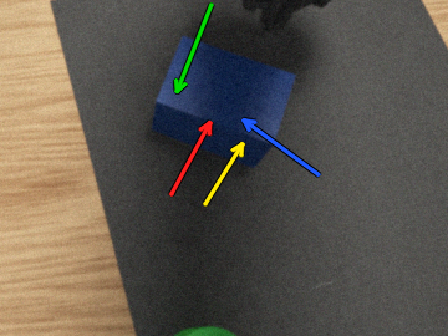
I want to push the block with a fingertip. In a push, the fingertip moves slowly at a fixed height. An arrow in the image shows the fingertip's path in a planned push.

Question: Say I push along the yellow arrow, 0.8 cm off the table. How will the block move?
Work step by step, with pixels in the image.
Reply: The push goes from (205, 204) to (242, 144).
In the image, it goes mostly up.
The center of mass is at (219, 104). Projected to the push's height, it's at (215, 114).
The push's line passes right of the center of mass.
Pushing up, right of the center of mass, turns it counterclockwise.
Answer: It slides, and turns counterclockwise by about 25° (seen from above).
